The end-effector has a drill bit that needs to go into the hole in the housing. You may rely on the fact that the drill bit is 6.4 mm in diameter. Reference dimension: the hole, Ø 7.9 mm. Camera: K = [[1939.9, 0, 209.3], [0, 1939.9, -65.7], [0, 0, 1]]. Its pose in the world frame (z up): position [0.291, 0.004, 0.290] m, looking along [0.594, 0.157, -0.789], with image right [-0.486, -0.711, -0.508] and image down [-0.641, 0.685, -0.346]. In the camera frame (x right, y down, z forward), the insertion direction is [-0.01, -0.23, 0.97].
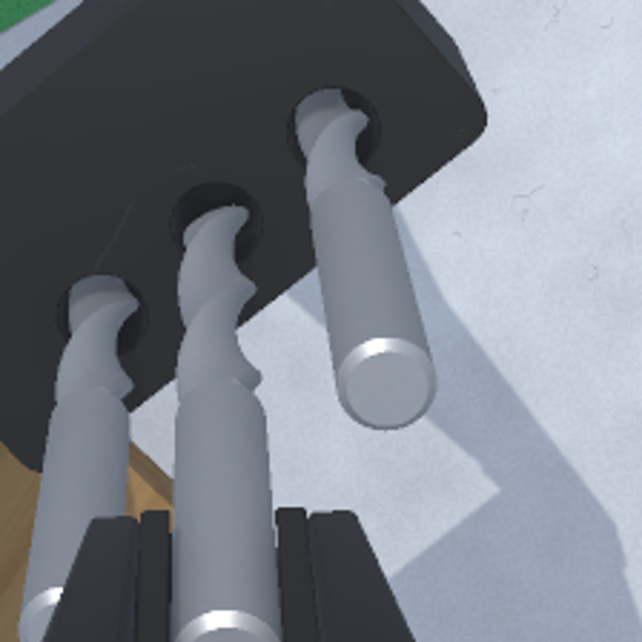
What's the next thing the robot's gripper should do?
It's lined up and straight, so slide it straight in.
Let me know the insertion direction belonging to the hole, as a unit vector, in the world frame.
[0.73, 0.00, -0.68]
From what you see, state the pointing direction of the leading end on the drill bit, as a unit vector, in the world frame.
[0.73, 0.00, -0.68]
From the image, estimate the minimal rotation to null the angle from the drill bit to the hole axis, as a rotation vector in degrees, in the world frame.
[0, 0, 0]
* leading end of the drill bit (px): [215, 226]
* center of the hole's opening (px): [216, 225]
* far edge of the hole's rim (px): [217, 267]
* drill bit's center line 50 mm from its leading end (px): [223, 523]
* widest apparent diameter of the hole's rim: 90 px
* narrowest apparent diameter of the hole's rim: 84 px
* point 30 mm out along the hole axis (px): [221, 379]
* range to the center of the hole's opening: 17.4 cm
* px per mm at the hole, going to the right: 11.3
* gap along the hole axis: 0.2 mm
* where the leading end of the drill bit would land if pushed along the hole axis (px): [215, 225]
